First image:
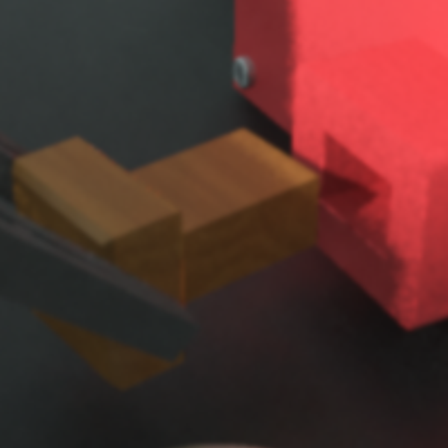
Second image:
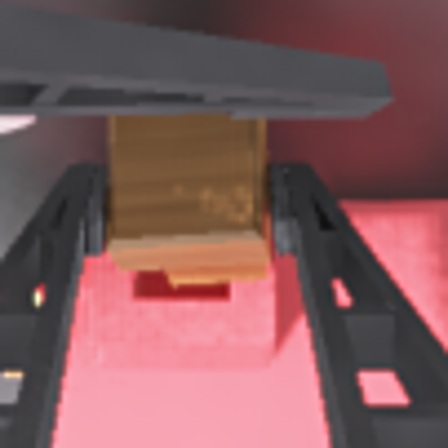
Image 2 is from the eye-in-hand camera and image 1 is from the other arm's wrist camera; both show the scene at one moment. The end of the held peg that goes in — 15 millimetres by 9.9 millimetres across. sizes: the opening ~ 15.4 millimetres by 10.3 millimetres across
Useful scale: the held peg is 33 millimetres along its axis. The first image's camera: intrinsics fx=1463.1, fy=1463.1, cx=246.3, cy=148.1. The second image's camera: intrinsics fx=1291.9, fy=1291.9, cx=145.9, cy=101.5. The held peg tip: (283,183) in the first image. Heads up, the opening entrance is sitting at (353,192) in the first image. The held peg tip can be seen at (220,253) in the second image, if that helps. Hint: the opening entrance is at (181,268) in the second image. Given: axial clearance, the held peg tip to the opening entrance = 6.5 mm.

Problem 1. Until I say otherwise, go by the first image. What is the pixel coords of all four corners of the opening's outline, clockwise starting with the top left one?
(323,130), (391,185), (385,257), (319,199)
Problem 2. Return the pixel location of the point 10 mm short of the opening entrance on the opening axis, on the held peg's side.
(285,212)
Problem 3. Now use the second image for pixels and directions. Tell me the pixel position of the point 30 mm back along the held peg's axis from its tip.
(186,178)
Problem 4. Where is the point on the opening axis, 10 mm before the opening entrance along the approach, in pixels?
(179,248)
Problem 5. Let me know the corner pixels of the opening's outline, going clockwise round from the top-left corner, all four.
(134,238), (228,237), (230,299), (133,300)
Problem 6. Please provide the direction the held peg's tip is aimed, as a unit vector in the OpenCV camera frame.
[0.21, 0.44, 0.87]
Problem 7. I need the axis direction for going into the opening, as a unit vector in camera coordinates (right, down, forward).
[0.06, 0.43, 0.90]
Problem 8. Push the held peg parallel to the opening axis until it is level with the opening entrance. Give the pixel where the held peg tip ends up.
(220,266)
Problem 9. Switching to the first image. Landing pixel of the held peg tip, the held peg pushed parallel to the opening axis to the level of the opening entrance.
(326,172)
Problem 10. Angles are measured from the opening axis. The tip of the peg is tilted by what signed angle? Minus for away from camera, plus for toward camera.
-6°
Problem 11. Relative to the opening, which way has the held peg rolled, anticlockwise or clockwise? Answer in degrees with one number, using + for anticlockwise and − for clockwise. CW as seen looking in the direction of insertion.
0
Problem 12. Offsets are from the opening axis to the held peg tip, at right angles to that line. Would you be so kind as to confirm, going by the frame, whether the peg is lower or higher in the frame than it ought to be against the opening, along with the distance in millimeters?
Higher, 3.5 mm
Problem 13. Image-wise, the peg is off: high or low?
High
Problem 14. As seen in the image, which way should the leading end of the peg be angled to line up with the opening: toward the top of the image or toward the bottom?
bottom
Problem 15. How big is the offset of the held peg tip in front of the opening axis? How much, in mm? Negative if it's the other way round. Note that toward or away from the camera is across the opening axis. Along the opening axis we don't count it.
-5.3
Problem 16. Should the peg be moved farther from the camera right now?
No
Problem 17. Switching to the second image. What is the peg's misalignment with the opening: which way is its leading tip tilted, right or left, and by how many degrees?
Right, 9 degrees
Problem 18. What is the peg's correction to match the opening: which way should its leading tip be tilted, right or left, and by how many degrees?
Left, 9 degrees
